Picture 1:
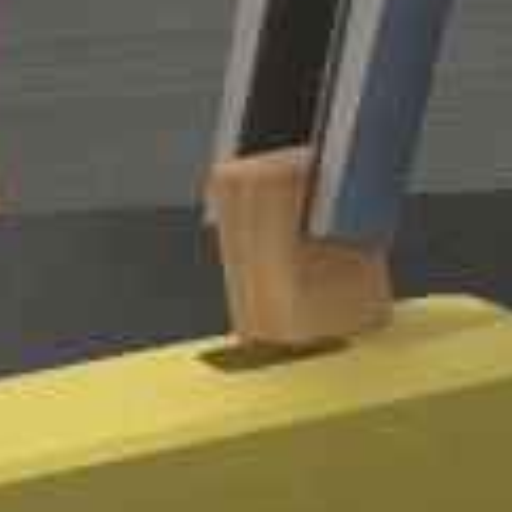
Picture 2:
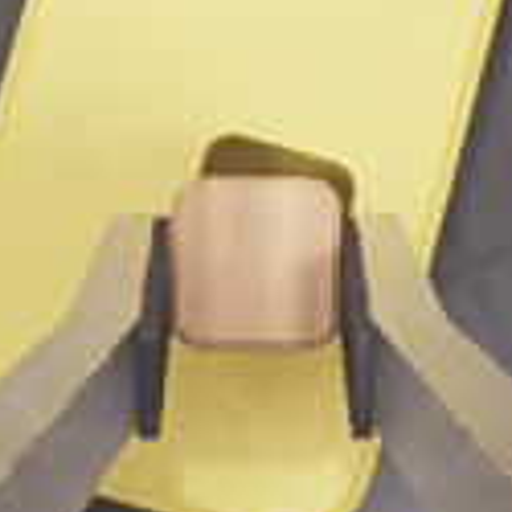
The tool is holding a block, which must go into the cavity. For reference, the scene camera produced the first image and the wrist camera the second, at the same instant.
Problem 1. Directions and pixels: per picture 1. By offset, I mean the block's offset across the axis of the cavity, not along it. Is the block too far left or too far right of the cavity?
right
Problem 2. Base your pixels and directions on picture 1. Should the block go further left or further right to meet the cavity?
left
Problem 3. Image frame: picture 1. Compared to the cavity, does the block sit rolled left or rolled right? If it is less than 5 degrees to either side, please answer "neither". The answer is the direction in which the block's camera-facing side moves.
Right
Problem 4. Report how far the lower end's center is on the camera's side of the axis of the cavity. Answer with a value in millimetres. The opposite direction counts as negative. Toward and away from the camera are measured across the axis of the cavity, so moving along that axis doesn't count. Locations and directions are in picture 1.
-1.9
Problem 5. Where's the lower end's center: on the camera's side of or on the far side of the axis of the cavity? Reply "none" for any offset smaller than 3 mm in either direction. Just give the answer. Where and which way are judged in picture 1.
none
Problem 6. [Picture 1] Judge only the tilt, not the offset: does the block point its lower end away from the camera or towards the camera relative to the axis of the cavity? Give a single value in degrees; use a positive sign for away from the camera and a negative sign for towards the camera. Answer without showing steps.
0
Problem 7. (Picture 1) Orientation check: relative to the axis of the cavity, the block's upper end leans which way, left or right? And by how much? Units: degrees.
0 degrees
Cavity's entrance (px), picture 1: (272, 351)
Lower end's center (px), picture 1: (314, 330)
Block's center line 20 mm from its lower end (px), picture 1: (290, 166)
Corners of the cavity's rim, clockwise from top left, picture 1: (190, 354), (316, 329), (358, 348), (226, 375)
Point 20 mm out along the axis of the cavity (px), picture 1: (248, 186)
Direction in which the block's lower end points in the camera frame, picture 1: [0.13, 0.97, 0.22]
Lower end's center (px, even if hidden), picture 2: (255, 275)
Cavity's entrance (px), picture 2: (266, 222)
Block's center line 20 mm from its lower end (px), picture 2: (255, 263)
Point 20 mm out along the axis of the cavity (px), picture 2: (267, 205)
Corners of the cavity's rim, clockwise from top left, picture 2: (211, 125), (363, 168), (321, 321), (168, 277)
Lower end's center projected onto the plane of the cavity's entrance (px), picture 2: (255, 276)
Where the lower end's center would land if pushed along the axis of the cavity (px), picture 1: (315, 342)
